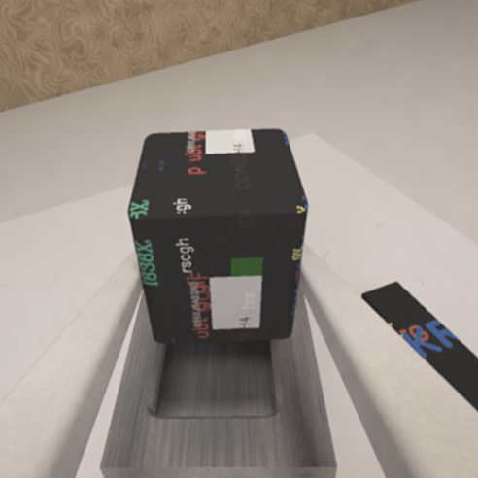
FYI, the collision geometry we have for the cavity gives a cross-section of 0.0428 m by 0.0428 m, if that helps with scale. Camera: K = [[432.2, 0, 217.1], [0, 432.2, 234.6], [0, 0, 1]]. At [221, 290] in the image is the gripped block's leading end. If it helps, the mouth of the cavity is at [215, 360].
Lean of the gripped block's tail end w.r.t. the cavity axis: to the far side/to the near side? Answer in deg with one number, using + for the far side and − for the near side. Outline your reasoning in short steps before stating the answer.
If it were straight, the gripped block would be seen about 47° from end-on
It's seen about 43° from end-on
Its tail end leans 47 - 43 = 4° to the near side, so its leading end points to the far side
=> -4
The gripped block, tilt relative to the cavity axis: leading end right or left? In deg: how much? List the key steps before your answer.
Leading end at [221, 290]
30 mm back along its center line: [218, 217]
If it were straight, that would be at [215, 213]
The difference has a component of 2.5 px right
At about 3.54 px/mm, that's 2.5 / 3.54 = 0.7 mm
Its tail end leans asin(0.7 / 30) = 1° that way, so its leading end points left
=> left, 1 degree
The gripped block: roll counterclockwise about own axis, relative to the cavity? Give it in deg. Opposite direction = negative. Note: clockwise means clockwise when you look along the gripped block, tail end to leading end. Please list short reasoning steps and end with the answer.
Across its leading end, its midline runs from [160, 293] to [282, 288]
Matched to the cavity, that would run from [160, 291] to [282, 290]
So it's rolled about 3° counterclockwise
=> 3
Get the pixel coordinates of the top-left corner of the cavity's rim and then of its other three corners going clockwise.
[165, 318], [268, 316], [277, 412], [149, 413]
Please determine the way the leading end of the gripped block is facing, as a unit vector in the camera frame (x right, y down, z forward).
[0.03, 0.77, 0.64]
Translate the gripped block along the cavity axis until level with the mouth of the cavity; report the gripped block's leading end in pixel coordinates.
[226, 360]
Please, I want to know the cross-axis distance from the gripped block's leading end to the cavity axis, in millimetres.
4.1 mm
